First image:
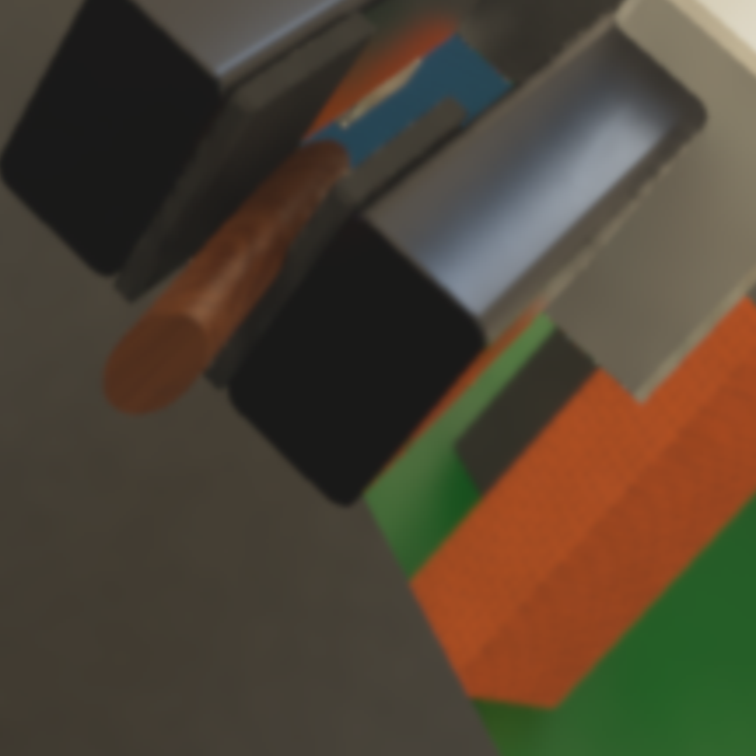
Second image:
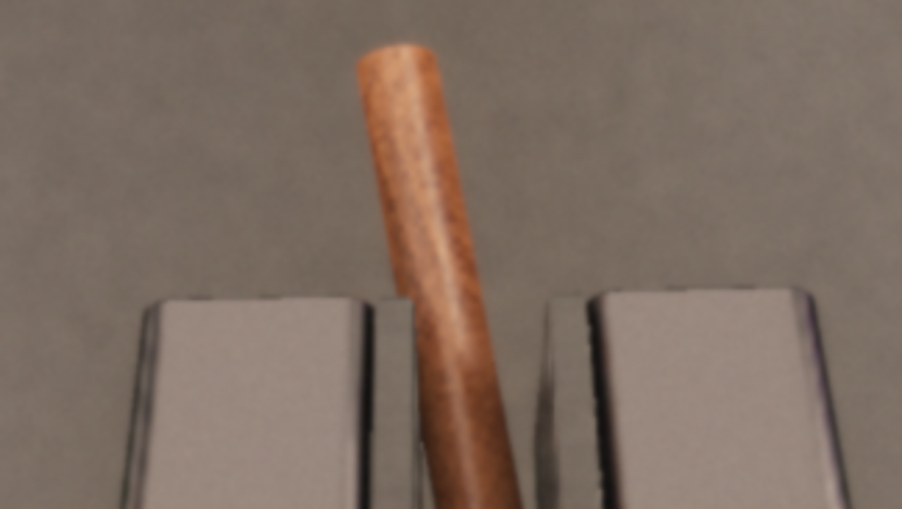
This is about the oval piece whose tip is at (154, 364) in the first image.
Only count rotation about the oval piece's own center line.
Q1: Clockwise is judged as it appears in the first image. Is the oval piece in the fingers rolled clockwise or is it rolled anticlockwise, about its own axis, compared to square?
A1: Clockwise
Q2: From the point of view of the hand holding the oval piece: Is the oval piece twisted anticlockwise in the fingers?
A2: Yes
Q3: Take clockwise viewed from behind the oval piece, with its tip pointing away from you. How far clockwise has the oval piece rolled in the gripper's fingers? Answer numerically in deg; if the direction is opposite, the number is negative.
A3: -7
